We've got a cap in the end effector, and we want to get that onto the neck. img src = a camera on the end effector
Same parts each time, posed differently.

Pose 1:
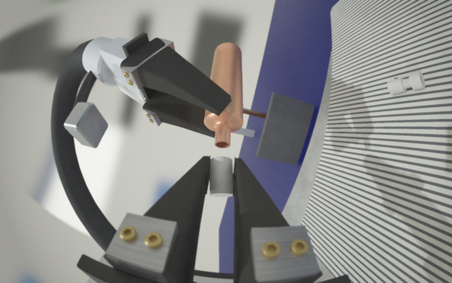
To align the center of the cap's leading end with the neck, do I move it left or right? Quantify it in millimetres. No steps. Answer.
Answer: 0.2 mm right

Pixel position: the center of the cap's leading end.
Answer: (221, 160)

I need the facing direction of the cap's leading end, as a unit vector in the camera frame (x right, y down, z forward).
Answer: [-0.03, -0.88, 0.47]

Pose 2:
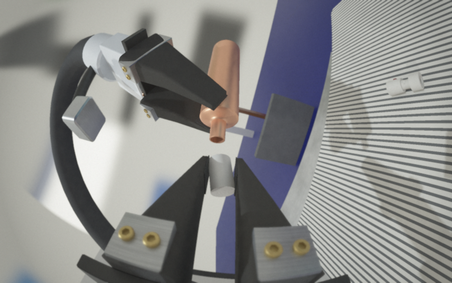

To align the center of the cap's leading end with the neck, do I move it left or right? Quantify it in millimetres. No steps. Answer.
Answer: 2.6 mm left

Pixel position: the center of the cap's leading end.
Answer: (219, 160)

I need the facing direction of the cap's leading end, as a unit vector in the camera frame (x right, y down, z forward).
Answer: [-0.13, -0.74, 0.66]

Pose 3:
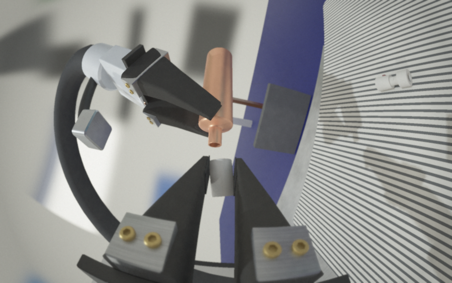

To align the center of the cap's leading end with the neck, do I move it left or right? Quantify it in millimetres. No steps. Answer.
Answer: 4.1 mm left

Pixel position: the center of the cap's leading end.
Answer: (220, 160)

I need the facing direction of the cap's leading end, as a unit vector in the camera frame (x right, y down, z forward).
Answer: [-0.09, -0.95, 0.30]

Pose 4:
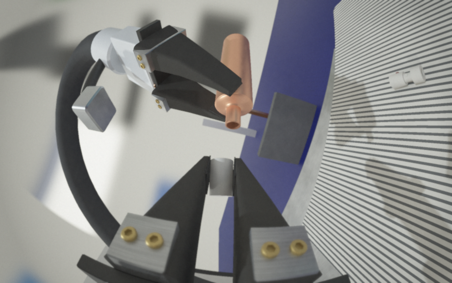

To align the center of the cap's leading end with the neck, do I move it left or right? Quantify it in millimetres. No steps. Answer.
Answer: 5.8 mm right

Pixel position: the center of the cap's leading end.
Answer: (221, 160)

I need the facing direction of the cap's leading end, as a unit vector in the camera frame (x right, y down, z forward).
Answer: [0.02, -0.93, 0.37]

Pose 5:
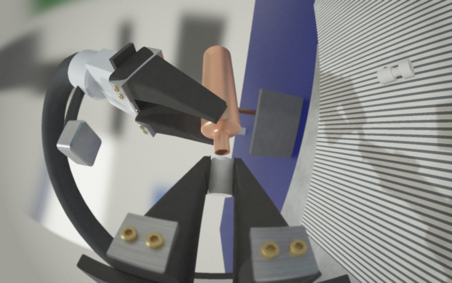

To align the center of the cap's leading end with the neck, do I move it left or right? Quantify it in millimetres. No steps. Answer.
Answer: 0.2 mm right

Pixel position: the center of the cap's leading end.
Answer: (222, 160)

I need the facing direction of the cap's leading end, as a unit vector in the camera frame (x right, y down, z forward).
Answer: [0.05, -0.88, 0.47]

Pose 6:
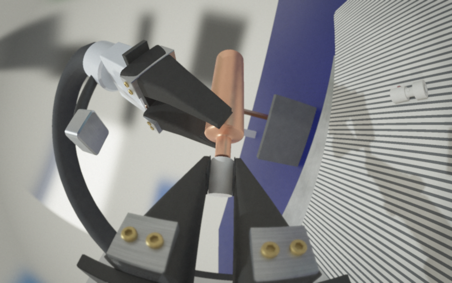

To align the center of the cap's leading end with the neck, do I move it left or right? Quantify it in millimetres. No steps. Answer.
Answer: 0.0 mm

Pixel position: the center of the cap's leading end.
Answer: (222, 160)

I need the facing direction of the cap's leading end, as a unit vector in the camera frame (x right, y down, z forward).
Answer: [0.05, -0.88, 0.47]

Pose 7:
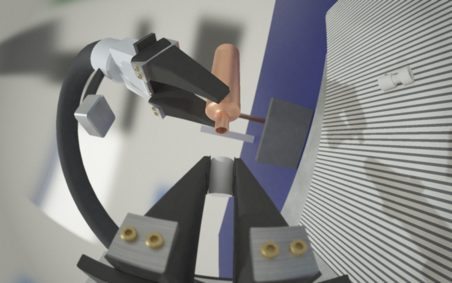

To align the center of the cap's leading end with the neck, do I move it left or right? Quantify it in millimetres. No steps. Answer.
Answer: 1.7 mm left

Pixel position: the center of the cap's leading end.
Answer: (222, 160)

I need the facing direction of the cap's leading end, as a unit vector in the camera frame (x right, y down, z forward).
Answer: [0.05, -0.88, 0.47]

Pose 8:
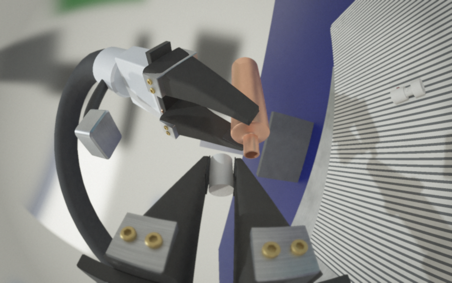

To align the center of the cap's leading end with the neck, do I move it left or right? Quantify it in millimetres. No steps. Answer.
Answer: 19.7 mm right

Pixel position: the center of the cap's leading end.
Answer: (221, 160)

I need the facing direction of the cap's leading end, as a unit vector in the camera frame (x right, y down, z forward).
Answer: [-0.04, -0.68, 0.73]
